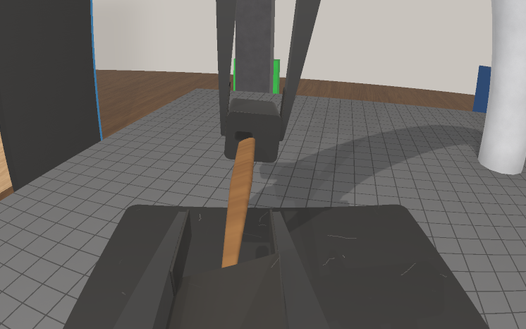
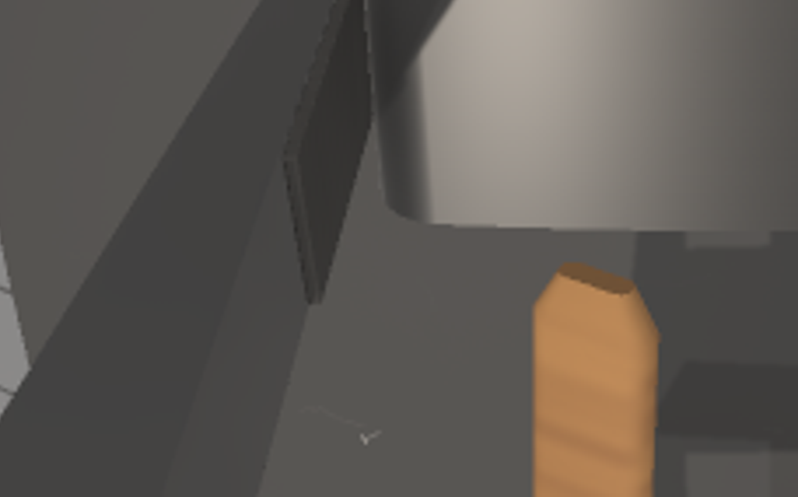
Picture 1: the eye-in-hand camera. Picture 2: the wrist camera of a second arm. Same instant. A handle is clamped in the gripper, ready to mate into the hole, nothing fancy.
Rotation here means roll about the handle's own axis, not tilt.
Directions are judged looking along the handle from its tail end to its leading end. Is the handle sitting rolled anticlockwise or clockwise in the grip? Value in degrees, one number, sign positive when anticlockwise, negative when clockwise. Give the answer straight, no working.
20.3

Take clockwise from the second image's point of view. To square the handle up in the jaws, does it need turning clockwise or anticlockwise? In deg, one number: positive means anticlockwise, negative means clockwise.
20.3

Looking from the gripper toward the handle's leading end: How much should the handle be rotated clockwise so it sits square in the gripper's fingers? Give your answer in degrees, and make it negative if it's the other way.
20.3

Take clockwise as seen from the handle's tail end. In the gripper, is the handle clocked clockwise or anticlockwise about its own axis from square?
Anticlockwise
